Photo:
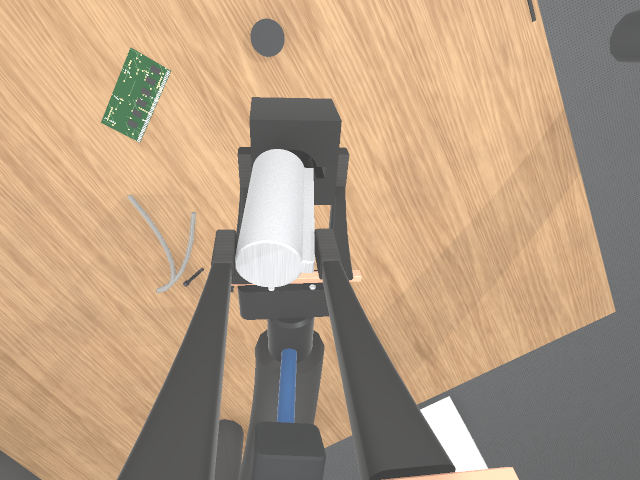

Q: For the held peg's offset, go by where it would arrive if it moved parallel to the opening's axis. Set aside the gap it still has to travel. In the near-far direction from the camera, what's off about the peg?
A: It's too near the camera.
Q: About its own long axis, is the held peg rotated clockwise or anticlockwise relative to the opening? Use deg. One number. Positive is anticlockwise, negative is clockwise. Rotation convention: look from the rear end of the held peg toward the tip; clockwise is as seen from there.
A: -1.2
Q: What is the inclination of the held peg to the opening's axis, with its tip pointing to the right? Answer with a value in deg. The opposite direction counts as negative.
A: 5.5
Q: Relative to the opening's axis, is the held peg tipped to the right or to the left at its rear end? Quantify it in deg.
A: 5.5° left
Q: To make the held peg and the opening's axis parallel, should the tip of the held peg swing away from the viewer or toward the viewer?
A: away
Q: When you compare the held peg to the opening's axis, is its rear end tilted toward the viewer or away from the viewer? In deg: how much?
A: 6.8° away
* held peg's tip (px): (278, 171)
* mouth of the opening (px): (293, 172)
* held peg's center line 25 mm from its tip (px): (276, 196)
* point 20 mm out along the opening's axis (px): (294, 187)
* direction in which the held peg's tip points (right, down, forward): [-0.01, -0.68, 0.74]
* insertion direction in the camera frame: [-0.10, -0.58, 0.81]
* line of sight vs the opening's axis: 26.8°
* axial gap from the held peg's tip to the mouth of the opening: 13 mm
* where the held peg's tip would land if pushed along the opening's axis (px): (278, 161)
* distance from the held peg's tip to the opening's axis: 12 mm
